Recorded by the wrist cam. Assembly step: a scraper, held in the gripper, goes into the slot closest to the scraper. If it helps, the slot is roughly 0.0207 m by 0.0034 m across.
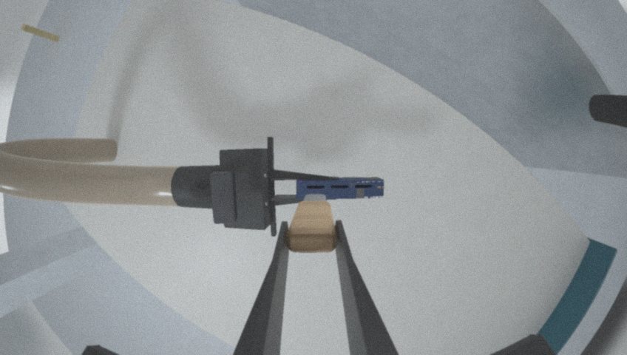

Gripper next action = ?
It's lined up and straight, so guide it straight in.
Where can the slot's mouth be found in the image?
(315, 187)
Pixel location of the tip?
(315, 194)
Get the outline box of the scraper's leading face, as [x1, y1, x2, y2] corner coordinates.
[309, 194, 321, 194]
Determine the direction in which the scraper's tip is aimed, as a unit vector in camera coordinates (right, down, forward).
[0.02, -0.11, 0.99]
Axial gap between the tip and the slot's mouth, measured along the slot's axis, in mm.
Unclear when looking along the axis: probably 48 to 77 mm. A look from the side would settle it.
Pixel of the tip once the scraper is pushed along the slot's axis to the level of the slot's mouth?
(316, 186)
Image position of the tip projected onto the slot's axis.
(314, 195)
